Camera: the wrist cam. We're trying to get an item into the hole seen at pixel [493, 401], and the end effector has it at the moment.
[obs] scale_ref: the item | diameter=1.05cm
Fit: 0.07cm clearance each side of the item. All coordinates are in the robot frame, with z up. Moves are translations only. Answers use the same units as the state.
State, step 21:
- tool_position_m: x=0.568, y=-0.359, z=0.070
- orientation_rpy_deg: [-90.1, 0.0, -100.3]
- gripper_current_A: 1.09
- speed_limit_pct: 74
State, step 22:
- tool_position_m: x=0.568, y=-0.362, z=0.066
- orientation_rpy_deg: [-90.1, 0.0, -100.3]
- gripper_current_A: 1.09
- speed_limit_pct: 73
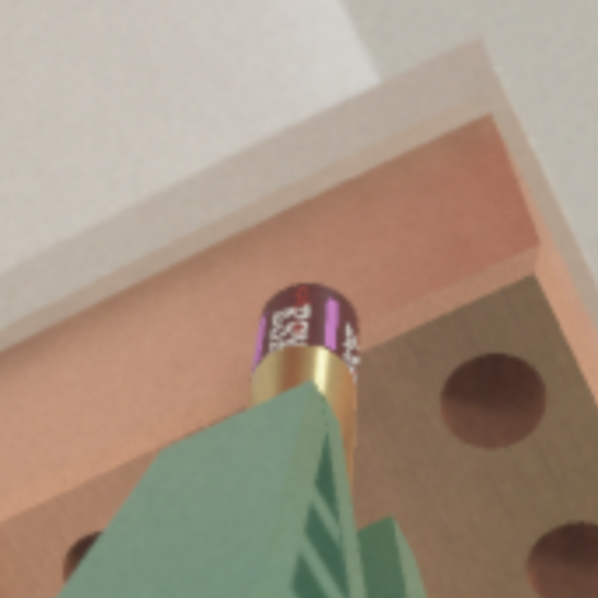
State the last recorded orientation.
[-90.1, 0.0, -100.3]
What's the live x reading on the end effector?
0.568 m
